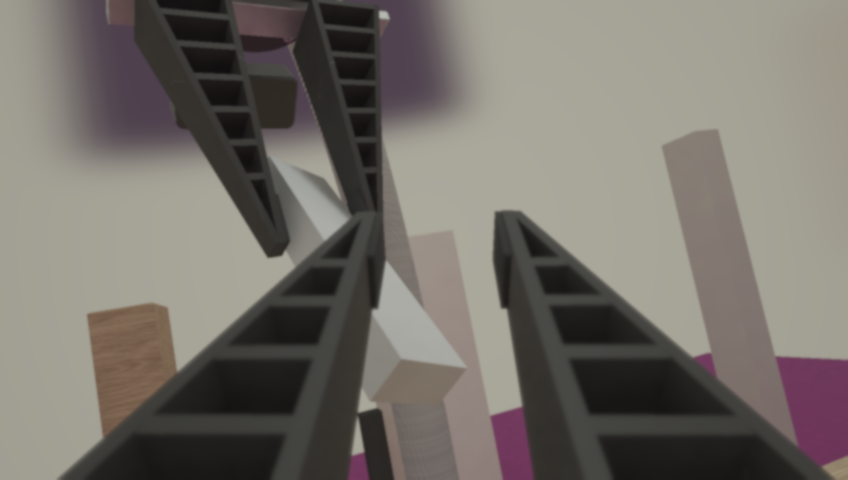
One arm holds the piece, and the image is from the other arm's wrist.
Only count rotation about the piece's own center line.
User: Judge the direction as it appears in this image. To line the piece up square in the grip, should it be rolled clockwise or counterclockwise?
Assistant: Counterclockwise

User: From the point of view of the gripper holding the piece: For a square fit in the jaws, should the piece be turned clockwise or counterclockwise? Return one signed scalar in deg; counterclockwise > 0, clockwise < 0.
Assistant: -25
